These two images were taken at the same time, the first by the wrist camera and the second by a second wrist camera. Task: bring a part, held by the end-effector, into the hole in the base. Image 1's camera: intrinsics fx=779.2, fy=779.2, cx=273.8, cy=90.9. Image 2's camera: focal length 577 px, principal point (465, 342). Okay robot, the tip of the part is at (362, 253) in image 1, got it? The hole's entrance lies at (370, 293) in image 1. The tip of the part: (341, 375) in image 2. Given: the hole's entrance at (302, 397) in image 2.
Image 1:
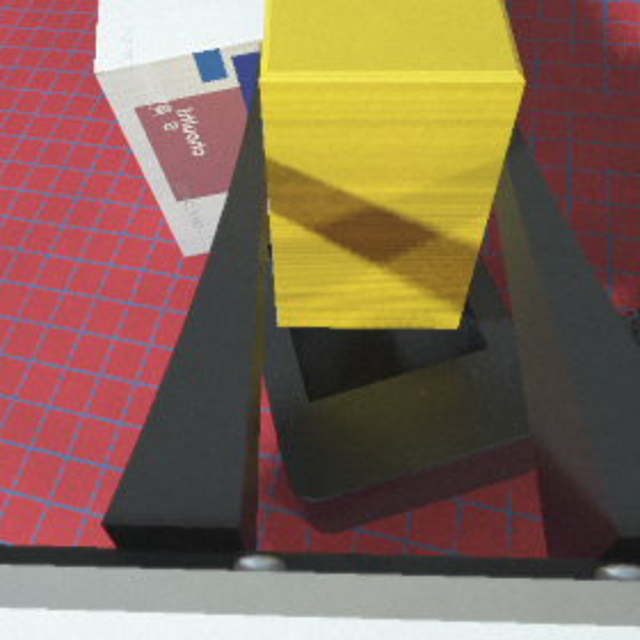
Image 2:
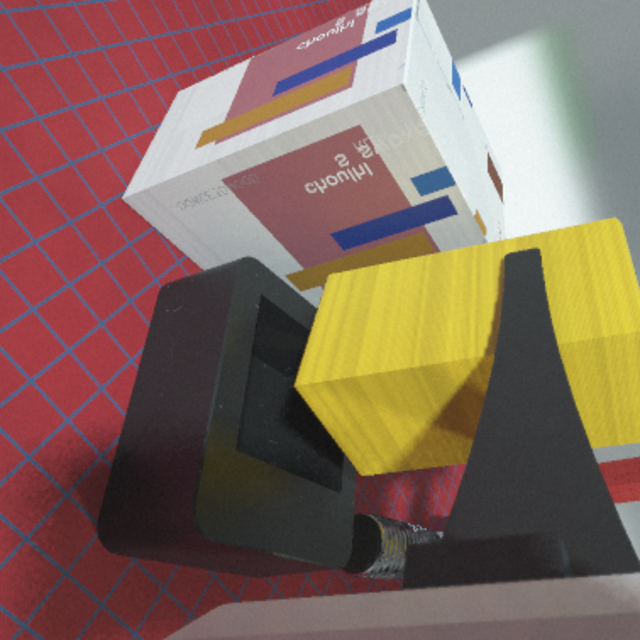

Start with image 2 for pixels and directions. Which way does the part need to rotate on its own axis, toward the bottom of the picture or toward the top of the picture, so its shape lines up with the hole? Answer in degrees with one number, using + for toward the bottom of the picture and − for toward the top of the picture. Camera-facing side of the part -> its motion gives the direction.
14.9

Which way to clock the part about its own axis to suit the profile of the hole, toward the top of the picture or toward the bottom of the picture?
Down

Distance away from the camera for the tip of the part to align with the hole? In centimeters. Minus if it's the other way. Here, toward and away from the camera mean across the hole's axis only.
-0.25

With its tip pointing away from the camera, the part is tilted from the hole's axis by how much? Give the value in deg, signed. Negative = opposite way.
-6.4

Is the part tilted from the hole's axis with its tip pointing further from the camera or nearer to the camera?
Nearer
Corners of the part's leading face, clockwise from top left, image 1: (286, 190), (432, 190), (450, 326), (283, 324)
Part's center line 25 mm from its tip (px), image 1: (367, 190)
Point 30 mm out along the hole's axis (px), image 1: (359, 227)
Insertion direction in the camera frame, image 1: [0.17, 0.67, 0.73]
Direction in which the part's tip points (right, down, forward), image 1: [0.04, 0.69, 0.72]
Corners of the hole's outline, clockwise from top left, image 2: (260, 293), (349, 361), (341, 493), (235, 450)
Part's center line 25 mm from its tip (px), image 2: (427, 362)
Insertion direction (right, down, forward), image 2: [-0.92, 0.22, 0.31]
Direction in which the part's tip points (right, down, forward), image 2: [-0.97, 0.16, 0.21]
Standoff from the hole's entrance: 1.19 cm
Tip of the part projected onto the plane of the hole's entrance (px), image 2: (305, 384)
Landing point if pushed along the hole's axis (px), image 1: (366, 277)
